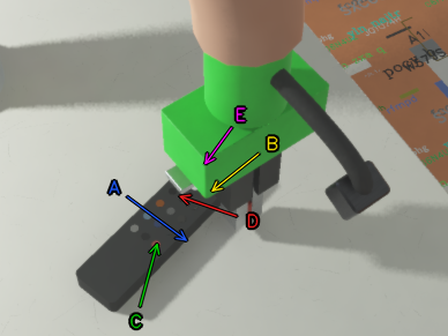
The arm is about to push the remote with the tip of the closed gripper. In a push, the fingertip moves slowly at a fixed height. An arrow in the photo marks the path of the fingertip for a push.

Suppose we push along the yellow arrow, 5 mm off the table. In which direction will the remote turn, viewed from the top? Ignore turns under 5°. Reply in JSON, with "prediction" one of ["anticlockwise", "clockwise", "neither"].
{"prediction": "neither"}
